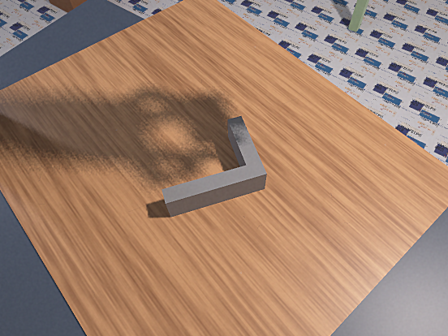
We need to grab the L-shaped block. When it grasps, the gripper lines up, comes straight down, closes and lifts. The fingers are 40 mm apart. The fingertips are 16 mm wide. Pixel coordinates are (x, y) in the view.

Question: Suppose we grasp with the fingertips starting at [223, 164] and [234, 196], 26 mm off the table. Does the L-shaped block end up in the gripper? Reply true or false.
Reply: true
